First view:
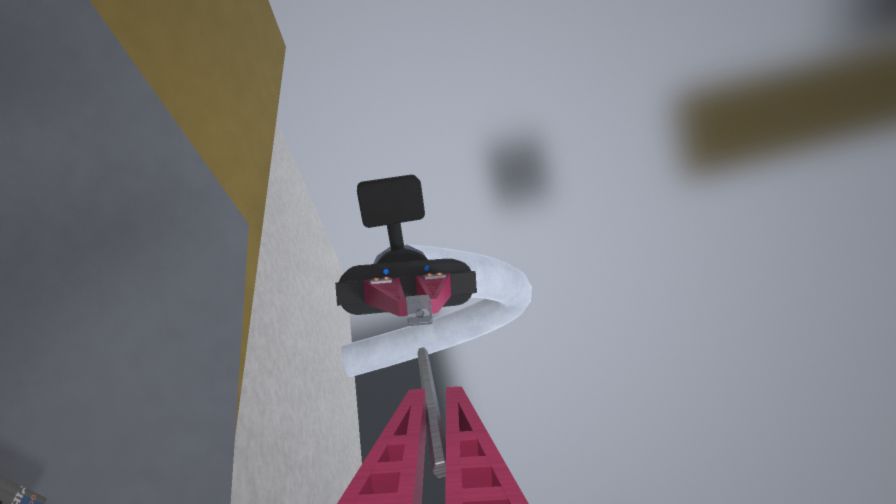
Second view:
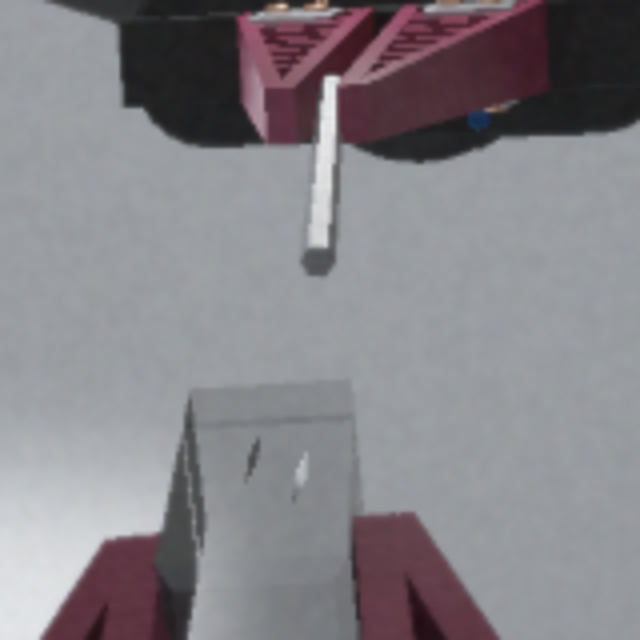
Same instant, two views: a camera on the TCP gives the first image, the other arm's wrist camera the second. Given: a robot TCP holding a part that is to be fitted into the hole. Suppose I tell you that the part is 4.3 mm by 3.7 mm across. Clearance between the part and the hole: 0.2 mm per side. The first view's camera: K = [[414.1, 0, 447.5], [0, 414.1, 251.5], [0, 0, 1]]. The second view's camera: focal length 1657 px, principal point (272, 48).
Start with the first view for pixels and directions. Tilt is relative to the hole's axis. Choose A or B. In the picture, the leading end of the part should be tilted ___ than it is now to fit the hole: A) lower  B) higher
A

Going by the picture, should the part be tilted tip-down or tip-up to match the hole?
tip-down

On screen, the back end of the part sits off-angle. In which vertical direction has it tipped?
Down

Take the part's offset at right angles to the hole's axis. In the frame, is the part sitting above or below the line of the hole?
Below

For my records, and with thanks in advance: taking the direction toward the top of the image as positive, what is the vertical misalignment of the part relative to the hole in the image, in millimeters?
-6.2 mm

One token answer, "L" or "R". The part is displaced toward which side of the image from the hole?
L

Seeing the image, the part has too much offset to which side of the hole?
The left

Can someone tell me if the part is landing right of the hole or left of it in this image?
It's landing left of it.
